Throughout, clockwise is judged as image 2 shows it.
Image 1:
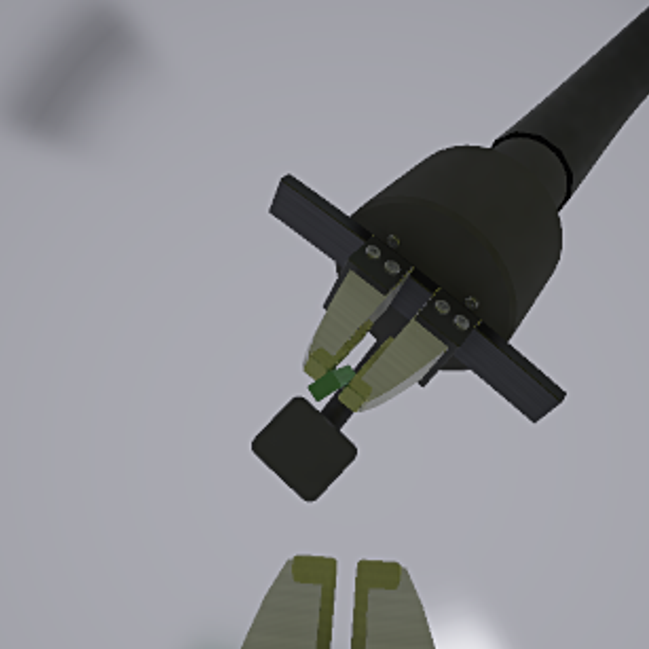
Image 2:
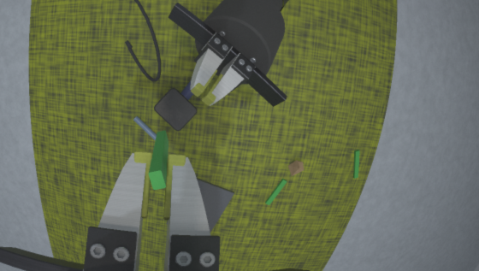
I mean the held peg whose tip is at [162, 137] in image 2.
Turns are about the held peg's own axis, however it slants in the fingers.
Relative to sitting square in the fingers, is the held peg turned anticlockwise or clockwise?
Anticlockwise
